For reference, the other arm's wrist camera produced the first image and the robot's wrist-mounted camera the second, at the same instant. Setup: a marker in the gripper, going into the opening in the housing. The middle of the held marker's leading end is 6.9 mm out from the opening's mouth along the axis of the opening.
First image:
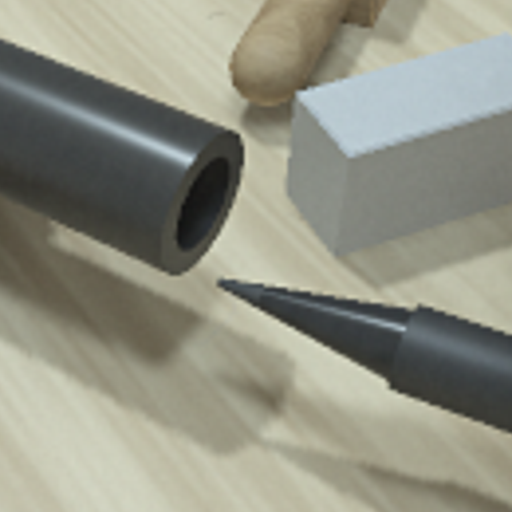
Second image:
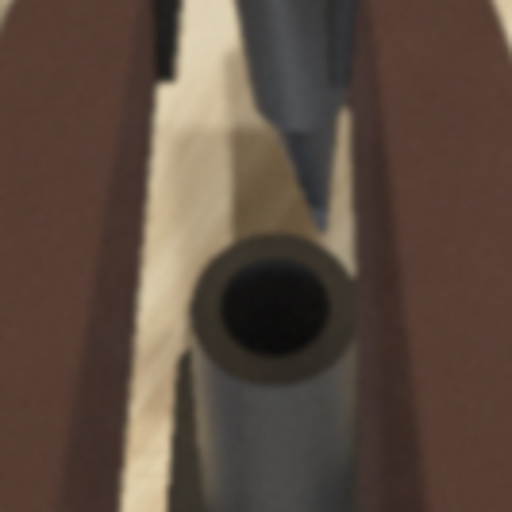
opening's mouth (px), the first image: [203, 204]
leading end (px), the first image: [218, 281]
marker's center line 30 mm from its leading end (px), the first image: [420, 352]
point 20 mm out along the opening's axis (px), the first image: [326, 257]
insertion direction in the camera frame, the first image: [-0.79, -0.40, 0.47]
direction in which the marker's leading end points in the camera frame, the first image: [-0.85, -0.32, 0.42]
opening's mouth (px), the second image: [274, 305]
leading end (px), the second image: [323, 230]
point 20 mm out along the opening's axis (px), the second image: [273, 209]
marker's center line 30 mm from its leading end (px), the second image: [299, 79]
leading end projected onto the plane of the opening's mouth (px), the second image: [322, 261]
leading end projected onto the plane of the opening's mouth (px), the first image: [178, 263]
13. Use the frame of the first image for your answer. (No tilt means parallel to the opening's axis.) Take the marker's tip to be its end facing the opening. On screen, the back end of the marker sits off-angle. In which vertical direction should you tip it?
Down
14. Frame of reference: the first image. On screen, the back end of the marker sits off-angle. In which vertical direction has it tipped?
Up
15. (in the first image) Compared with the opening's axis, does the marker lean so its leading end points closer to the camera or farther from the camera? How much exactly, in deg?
closer, 3.4°
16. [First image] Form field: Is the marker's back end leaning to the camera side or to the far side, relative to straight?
The back end leans 3.4° to the far side.
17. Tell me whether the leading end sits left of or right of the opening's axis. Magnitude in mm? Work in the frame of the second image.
right, 6.6 mm
